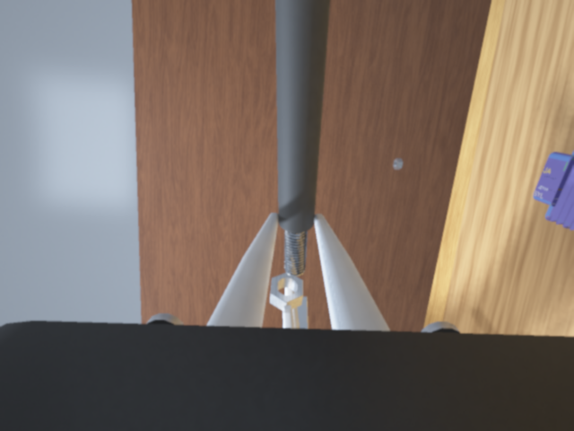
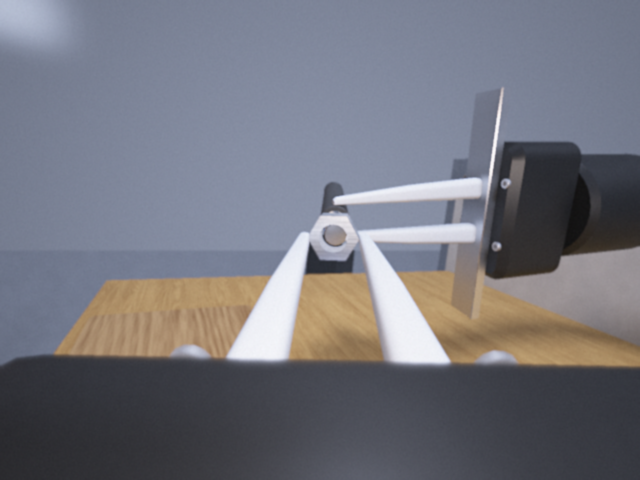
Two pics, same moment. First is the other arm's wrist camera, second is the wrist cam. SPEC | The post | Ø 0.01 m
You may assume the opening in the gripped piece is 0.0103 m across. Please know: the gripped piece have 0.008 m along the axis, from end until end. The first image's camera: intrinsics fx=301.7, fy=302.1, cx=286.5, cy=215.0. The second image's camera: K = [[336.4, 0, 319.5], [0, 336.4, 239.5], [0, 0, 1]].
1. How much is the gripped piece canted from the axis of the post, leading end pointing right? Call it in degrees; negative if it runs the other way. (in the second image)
6
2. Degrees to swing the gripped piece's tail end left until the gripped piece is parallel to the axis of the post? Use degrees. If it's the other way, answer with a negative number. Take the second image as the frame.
-6
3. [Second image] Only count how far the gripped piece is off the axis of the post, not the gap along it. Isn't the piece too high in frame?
Yes
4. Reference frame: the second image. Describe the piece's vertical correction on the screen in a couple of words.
Move it down
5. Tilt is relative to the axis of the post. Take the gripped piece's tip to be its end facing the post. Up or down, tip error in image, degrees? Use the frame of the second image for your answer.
Down 4°
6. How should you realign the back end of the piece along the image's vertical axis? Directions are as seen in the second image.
Tilt it down
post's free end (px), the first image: [294, 269]
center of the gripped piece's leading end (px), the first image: [287, 286]
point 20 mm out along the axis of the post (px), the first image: [294, 296]
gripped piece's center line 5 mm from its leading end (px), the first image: [286, 292]
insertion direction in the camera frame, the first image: [0.01, -0.81, -0.59]
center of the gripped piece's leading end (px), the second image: [335, 234]
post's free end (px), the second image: [335, 234]
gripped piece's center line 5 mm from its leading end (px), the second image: [334, 236]
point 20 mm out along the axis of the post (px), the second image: [336, 248]
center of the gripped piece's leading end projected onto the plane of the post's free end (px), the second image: [334, 226]
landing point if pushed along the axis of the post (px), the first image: [287, 268]
